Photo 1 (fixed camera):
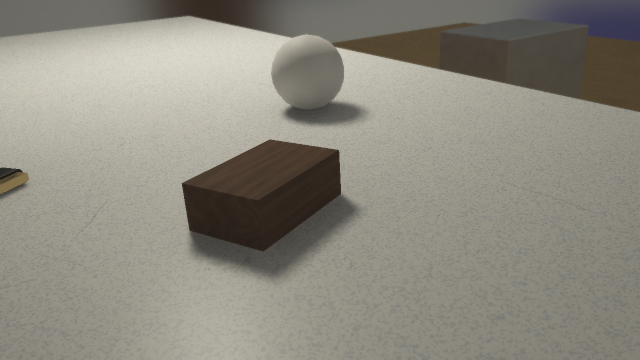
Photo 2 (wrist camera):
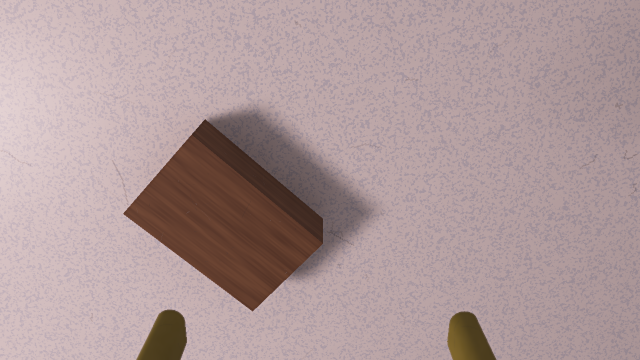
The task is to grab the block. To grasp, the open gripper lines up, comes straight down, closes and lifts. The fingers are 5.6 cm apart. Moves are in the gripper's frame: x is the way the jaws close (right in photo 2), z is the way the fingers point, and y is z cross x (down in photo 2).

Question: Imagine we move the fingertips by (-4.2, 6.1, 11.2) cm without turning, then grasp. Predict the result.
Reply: It slips out as the fingers close.

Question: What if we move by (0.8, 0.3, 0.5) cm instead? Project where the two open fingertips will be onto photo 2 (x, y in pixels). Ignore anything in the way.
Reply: (231, 324) and (476, 325)
